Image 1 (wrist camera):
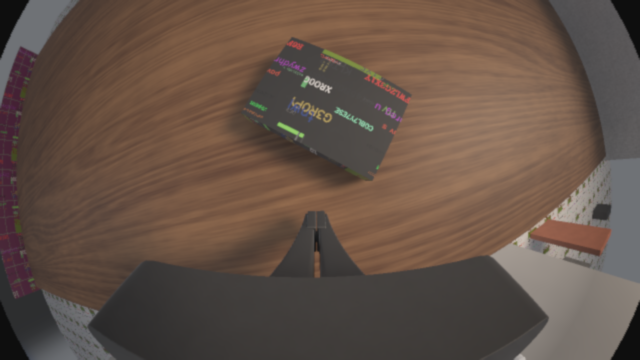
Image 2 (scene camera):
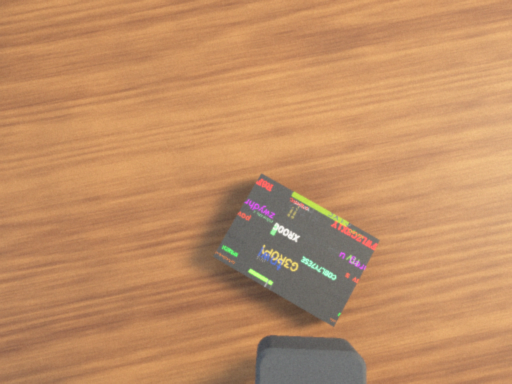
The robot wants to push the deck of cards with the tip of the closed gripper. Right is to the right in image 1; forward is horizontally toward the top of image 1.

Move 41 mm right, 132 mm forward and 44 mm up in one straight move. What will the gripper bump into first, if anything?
Nothing
